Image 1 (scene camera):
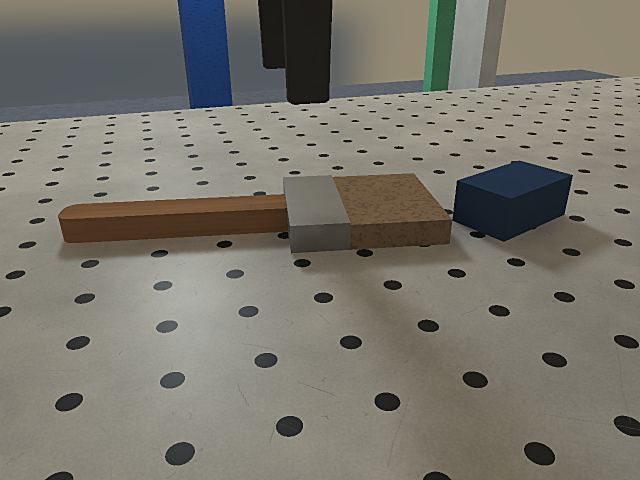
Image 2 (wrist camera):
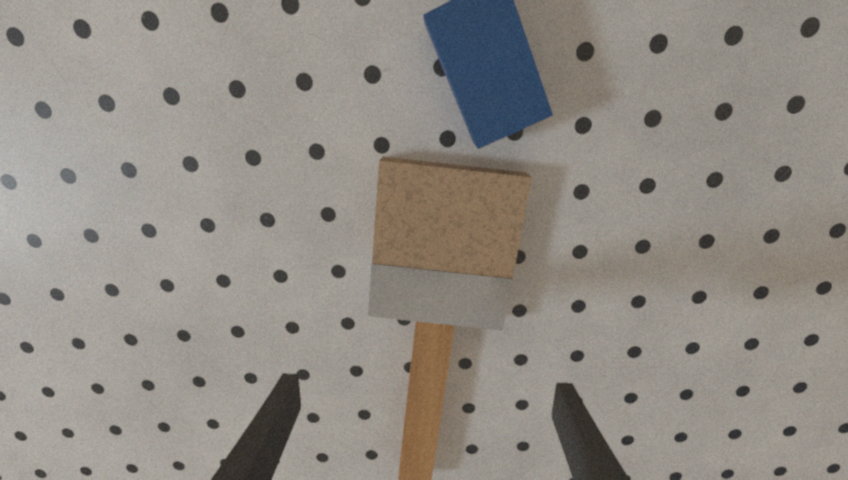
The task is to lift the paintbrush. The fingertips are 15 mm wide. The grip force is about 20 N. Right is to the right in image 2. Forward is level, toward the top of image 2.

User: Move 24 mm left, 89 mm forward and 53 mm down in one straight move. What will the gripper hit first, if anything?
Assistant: The block
